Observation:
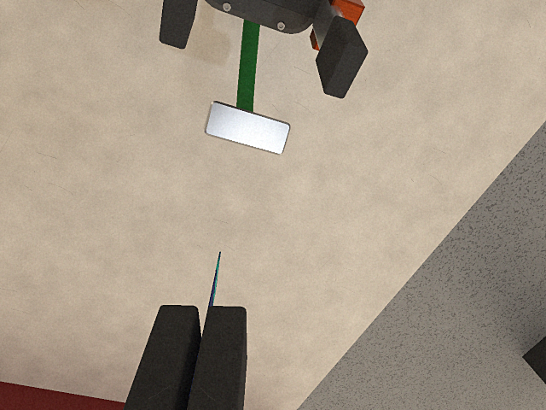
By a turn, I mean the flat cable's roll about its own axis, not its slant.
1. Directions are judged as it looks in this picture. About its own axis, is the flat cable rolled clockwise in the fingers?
yes

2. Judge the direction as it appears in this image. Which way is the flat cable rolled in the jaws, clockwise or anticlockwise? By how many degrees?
clockwise, 8 deg

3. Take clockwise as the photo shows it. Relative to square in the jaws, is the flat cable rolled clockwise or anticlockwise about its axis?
clockwise

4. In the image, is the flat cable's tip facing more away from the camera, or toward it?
away

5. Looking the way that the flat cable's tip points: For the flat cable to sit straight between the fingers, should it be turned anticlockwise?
yes
